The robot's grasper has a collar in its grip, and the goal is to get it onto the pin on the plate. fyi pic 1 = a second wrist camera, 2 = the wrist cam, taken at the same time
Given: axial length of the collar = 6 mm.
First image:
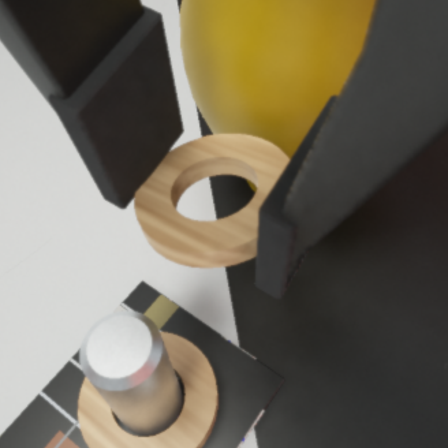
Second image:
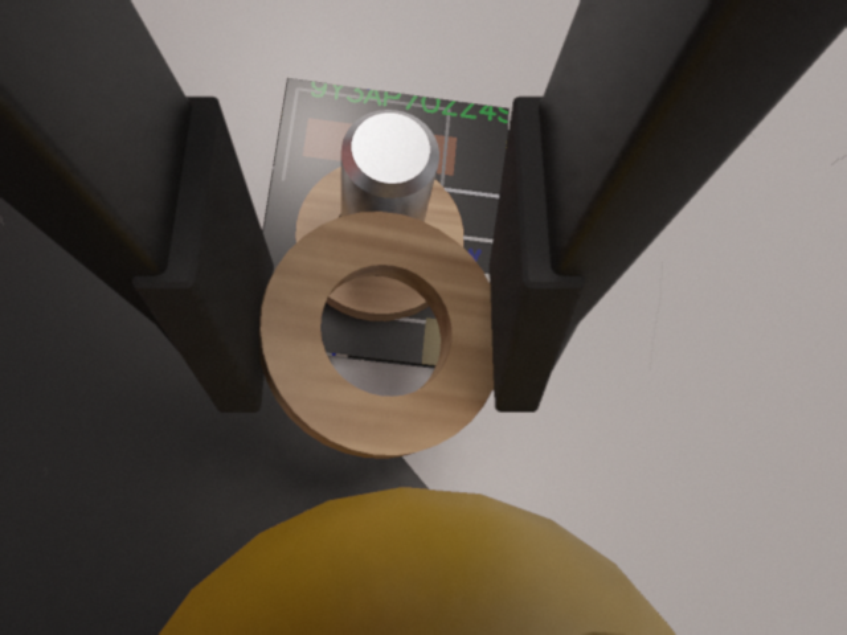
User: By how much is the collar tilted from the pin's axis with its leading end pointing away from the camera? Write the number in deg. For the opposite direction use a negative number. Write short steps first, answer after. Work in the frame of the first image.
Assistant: If it were straight, the collar would be seen about 35° from end-on
It's seen about 44° from end-on
Its rear end leans 44 - 35 = 9° farther from the camera, so its leading end points closer to the camera
So: -9
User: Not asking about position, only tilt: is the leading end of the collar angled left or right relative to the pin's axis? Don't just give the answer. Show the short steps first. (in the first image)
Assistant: Leading end at (218, 204)
10 mm back along its center line: (210, 173)
If it were straight, that would be at (216, 177)
The difference has a component of 4.4 px left
At about 4.59 px/mm, that's 4.4 / 4.59 = 1.0 mm
Its rear end leans asin(1.0 / 10) = 6° that way, so its leading end points right
So: right
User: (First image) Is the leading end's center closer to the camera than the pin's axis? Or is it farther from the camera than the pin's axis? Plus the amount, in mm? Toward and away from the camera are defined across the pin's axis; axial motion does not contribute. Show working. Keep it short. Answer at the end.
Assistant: The first image: leading end at (218, 204), pin at (119, 345)
The second image: leading end at (378, 338), pin at (391, 147)
Let g be the gap along the axis, d the offset away from the first image's camera, and s the offset to the right in the first image
s ≈ 28.5 mm
In the first image it looks 16.0 mm out along the axis: 0.41 g + 0.87 d - 0.26 s = 16.0
In the second image it looks -28.5 mm out along the axis: 0.49 g - 0.52 d - 0.7 s = -28.5
Solving: g = 7.4 mm, d = 23.4 mm
So: 23.4 mm farther
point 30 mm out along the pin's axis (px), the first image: (82, 279)
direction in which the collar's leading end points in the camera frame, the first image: [0.15, 0.68, 0.72]
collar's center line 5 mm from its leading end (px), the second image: (386, 330)
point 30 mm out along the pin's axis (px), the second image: (404, 40)
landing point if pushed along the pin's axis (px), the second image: (376, 350)
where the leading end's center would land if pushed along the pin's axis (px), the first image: (220, 221)
